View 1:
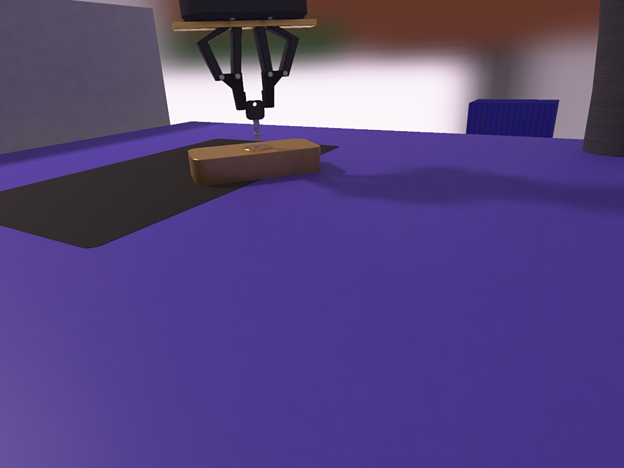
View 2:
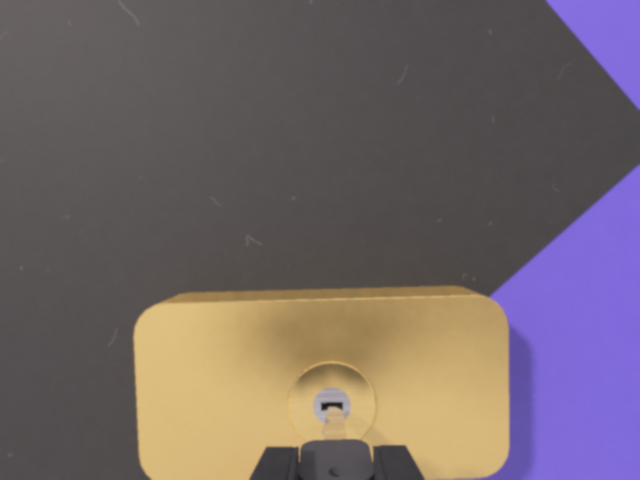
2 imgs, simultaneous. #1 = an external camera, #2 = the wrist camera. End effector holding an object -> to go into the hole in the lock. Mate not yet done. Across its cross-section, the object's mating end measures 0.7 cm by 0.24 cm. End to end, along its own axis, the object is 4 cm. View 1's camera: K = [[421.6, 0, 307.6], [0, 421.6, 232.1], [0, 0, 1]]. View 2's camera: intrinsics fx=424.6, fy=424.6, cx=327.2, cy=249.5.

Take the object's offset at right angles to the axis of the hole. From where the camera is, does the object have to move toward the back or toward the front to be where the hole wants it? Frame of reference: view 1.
front
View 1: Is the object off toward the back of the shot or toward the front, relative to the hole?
Toward the back
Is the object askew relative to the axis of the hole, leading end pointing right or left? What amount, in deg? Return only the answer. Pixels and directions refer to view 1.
left, 2°
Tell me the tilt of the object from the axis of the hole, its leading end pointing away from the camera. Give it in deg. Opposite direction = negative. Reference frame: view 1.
2
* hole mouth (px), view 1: (257, 147)
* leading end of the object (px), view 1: (256, 140)
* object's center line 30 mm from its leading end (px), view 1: (255, 110)
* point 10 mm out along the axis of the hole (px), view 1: (256, 137)
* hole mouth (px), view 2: (331, 406)
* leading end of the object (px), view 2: (332, 410)
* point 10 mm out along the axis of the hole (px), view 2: (332, 419)
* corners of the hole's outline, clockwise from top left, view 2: (320, 402), (342, 401), (342, 410), (320, 410)
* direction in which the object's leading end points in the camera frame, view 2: [-0.02, -0.09, 1.00]
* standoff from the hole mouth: 6.4 mm
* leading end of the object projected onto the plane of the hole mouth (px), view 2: (331, 402)
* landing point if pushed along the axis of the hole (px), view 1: (257, 146)
